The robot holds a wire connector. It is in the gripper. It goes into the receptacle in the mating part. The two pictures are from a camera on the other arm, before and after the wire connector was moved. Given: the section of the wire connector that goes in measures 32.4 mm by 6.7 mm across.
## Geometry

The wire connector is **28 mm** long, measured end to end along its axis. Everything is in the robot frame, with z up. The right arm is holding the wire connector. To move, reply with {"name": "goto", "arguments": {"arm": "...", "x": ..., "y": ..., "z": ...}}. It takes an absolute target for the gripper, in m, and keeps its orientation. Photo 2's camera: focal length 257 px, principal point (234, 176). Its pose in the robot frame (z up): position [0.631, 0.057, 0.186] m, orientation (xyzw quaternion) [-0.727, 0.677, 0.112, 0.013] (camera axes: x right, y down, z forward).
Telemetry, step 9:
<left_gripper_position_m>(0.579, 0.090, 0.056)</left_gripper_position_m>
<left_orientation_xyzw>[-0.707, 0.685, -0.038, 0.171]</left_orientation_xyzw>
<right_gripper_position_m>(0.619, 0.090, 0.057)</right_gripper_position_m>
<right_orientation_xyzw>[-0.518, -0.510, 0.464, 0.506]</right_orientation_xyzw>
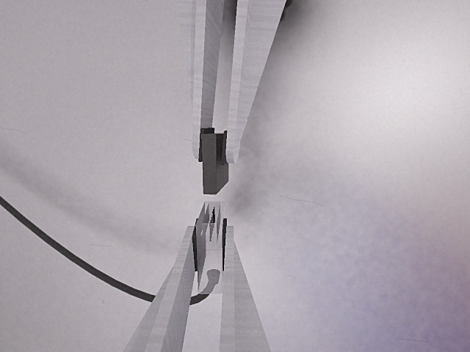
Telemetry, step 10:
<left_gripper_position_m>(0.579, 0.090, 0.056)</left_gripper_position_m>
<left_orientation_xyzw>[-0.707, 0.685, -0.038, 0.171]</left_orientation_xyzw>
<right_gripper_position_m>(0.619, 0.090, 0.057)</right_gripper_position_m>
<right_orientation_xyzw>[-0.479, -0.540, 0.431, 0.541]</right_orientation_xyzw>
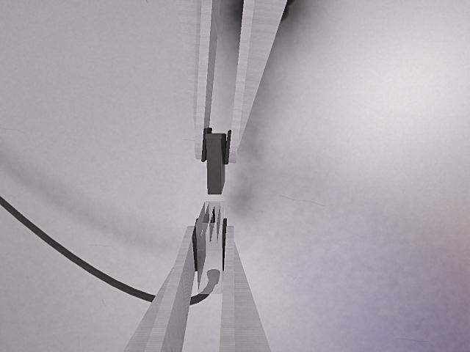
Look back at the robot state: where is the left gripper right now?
(0.579, 0.090, 0.056)
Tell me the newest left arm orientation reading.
[-0.707, 0.685, -0.038, 0.171]
